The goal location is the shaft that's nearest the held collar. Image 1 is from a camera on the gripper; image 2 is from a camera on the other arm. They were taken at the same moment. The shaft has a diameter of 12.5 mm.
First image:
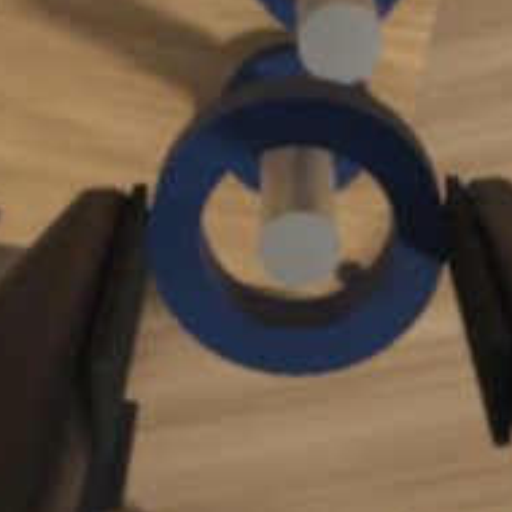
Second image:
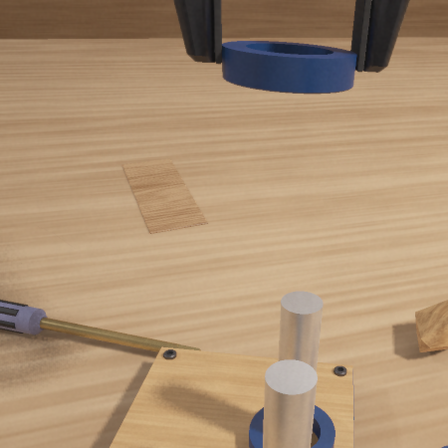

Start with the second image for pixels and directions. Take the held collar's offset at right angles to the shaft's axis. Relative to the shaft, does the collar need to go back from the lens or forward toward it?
Back from the lens, 0.9 mm.

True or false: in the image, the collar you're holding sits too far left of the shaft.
True

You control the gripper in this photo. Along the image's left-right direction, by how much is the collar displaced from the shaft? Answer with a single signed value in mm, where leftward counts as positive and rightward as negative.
+7.0 mm
